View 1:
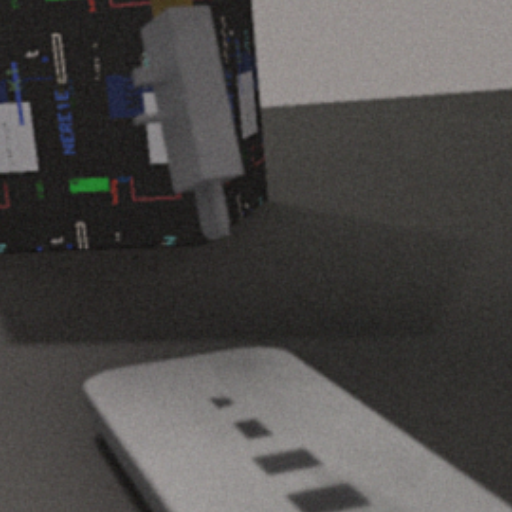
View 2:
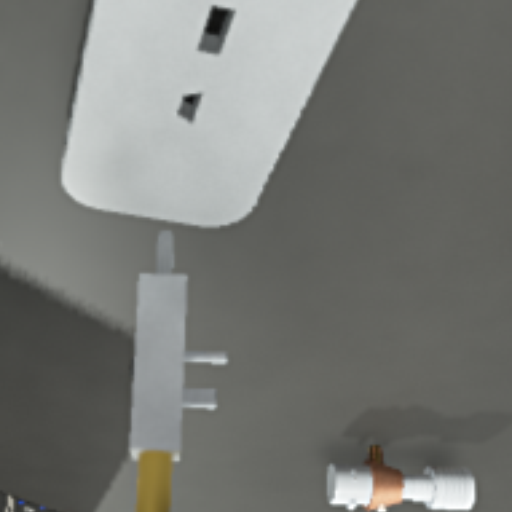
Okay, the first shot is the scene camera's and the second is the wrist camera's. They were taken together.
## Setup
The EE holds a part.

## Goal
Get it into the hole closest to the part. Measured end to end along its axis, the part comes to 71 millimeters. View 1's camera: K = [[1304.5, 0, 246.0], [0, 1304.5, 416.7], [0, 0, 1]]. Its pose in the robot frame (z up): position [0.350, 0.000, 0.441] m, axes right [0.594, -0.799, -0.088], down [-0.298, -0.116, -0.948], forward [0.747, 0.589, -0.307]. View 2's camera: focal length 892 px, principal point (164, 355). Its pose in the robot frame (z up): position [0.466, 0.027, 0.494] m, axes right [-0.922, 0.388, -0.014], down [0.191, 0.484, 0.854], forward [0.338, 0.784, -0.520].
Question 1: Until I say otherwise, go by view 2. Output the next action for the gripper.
Tilt the part's back end 16.3 degrees to the near side, pivoting on its tip. Roll it 13.5 degrees clockwise, as seen from its back end. Move the part 3.6 mm right and 2.4 mm to the near side. Then slide it straight in.

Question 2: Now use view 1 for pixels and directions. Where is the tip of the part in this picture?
(219, 236)

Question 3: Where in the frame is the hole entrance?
(222, 400)

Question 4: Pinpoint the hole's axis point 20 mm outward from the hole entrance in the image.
(210, 278)

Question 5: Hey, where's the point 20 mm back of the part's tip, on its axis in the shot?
(193, 111)

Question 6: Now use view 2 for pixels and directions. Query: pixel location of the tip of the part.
(165, 235)

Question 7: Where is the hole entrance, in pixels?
(189, 107)

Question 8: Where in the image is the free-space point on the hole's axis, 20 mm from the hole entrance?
(189, 197)

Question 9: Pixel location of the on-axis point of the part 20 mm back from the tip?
(160, 358)

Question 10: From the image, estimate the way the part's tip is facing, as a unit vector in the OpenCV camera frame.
[0.04, -0.97, 0.26]

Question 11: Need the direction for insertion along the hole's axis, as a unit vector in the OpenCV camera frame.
[0.01, -0.85, 0.52]

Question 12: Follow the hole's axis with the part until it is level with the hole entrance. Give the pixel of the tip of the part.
(167, 118)

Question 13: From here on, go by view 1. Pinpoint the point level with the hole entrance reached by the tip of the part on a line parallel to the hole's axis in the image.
(234, 392)

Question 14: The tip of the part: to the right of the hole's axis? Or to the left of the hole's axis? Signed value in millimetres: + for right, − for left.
+2.0

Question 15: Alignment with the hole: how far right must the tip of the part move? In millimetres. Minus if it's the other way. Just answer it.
-2.0

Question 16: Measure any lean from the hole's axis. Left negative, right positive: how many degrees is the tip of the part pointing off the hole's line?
6.1°

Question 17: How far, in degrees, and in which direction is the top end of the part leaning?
6.1° to the left
